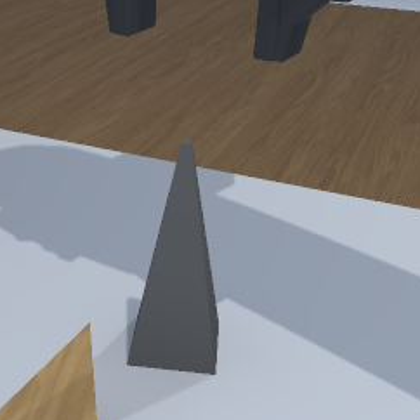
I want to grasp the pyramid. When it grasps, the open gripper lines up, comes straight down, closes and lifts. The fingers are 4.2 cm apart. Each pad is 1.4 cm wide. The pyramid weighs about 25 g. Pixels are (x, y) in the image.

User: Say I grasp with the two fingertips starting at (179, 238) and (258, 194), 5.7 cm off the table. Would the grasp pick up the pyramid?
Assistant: No
